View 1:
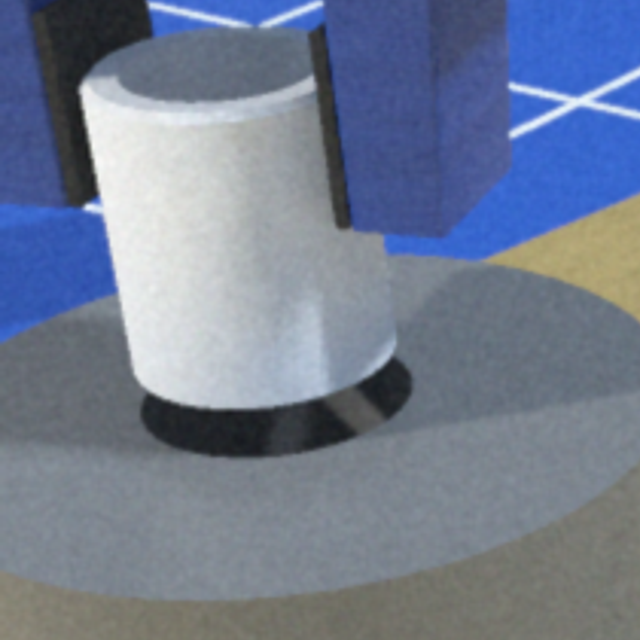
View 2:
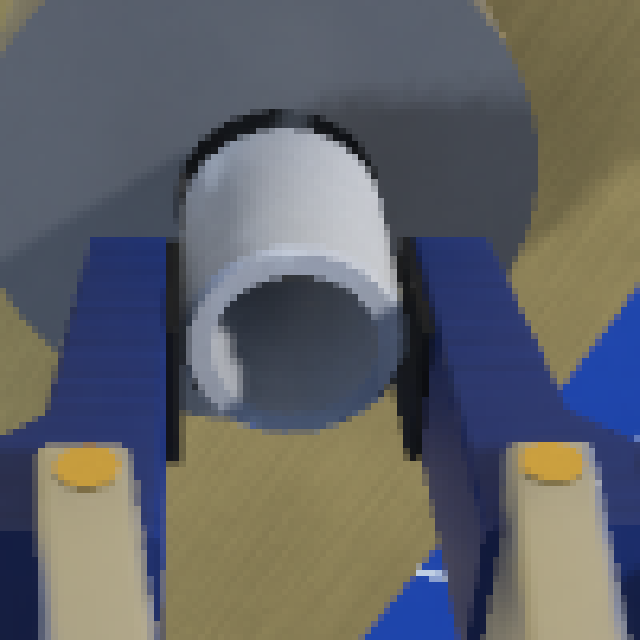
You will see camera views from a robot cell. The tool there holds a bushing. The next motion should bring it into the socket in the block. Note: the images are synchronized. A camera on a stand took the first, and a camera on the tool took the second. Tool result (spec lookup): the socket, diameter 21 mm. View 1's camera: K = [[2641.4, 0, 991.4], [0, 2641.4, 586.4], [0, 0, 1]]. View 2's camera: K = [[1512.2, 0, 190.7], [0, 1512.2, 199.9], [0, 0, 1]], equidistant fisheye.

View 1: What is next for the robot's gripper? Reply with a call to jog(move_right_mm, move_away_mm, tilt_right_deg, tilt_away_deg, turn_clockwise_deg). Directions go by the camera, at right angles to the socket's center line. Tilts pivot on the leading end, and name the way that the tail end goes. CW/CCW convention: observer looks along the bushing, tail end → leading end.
jog(0.3, 0.2, 0, 0, 0)
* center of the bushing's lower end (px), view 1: (266, 350)
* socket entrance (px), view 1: (277, 395)
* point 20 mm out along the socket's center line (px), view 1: (239, 156)
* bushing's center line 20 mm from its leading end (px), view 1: (226, 105)
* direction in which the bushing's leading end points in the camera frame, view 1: [0.00, 0.86, 0.51]
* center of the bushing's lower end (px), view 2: (281, 218)
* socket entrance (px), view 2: (277, 201)
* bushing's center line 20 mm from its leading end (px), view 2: (293, 328)
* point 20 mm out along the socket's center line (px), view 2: (288, 306)
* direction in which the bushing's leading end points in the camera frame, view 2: [0.00, -0.48, 0.88]
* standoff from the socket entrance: 4.1 mm
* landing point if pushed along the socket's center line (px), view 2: (279, 199)
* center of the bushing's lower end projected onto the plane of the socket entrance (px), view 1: (273, 397)
